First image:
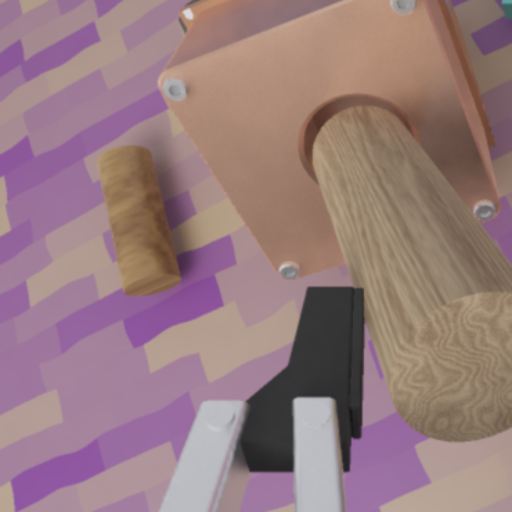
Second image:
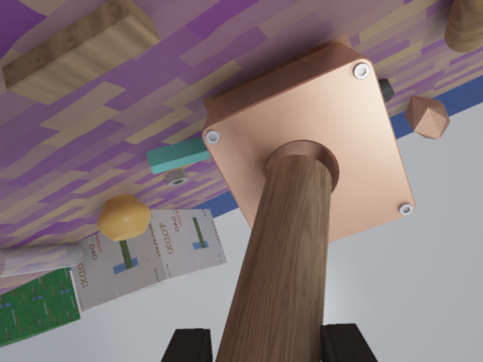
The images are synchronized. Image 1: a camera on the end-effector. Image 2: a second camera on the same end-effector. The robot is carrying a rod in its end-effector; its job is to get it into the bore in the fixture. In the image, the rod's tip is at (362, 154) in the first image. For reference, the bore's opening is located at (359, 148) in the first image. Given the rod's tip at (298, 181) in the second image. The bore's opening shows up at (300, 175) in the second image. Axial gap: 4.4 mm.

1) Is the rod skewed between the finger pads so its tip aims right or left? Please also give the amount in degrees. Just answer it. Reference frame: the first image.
left, 12.3 degrees
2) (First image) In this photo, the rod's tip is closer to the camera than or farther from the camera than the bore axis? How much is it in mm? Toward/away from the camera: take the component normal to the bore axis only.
closer, 0.7 mm
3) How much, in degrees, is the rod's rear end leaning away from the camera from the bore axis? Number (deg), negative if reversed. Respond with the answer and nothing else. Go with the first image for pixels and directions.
-11.9
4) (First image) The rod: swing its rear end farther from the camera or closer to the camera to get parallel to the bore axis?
farther
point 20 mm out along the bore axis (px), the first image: (356, 186)
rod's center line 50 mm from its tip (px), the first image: (402, 228)
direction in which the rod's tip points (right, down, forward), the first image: [-0.21, -0.41, 0.89]
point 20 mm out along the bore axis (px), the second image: (306, 196)
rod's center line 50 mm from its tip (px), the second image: (284, 265)
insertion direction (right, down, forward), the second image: [0.02, -0.45, 0.89]
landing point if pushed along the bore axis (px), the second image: (297, 177)
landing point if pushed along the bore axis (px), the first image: (363, 147)
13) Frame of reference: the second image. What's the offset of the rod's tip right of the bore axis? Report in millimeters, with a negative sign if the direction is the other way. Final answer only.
-1.4
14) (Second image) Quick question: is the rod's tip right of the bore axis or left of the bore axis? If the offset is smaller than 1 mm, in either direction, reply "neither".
left
